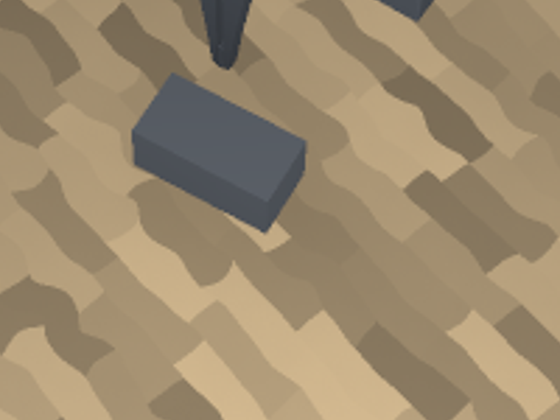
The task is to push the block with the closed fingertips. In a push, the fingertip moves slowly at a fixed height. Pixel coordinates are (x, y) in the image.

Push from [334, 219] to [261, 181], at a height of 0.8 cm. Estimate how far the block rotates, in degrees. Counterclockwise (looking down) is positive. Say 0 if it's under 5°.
0
